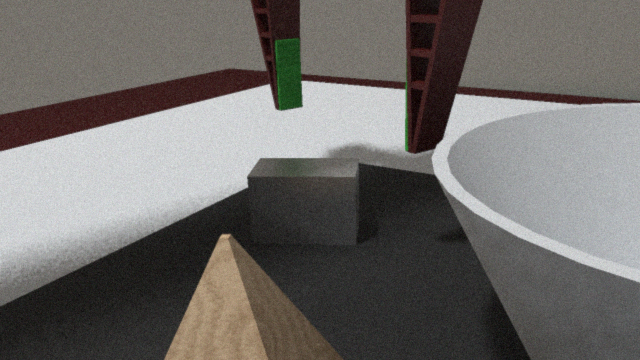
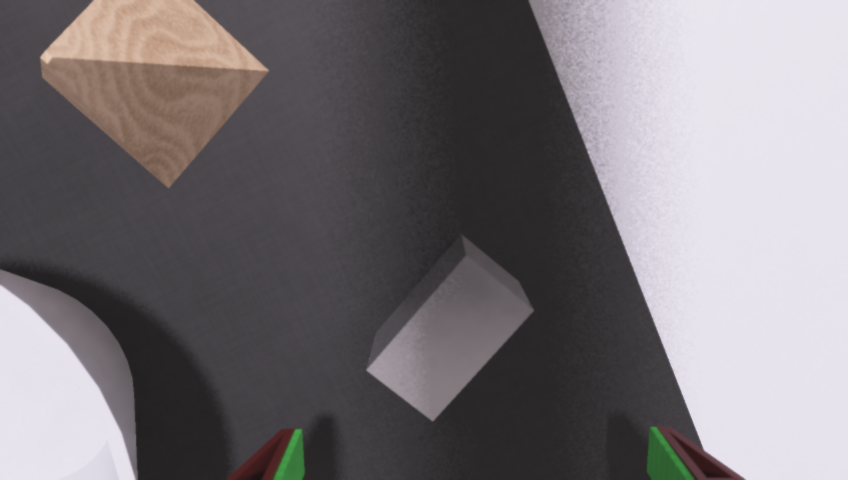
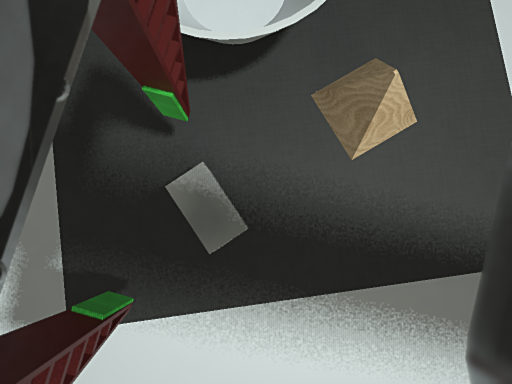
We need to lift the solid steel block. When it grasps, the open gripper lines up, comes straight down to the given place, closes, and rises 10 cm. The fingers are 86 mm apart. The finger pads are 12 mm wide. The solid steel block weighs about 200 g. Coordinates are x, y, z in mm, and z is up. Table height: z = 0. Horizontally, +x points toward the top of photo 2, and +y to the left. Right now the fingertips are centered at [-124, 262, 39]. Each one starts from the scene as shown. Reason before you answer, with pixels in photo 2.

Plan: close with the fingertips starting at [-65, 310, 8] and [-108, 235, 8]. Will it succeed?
Open fingertips: [302, 199] and [559, 343]
Their height above the table: 8 mm
Way in: clear.
The fingers overlap it by 20 mm from their tips.
Width at the pads: 22 mm
Once gripped, the pads press on it head-on.
Weight: about 200 g
Center of mass: [447, 322], 9 mm horizontally from the middle of where it's gripped
The pads can hold that.
Answer: Yes

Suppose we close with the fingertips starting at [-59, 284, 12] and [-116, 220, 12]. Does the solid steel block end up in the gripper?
Open fingertips: [393, 178] and [615, 376]
Their height above the table: 12 mm
Way in: clear.
The fingers overlap it by 16 mm from their tips.
Width at the pads: 22 mm
Once gripped, the pads press on it head-on.
Weight: about 200 g
Center of mass: [447, 322], 19 mm horizontally from the middle of where it's gripped
The pads can hold that.
Answer: Yes.
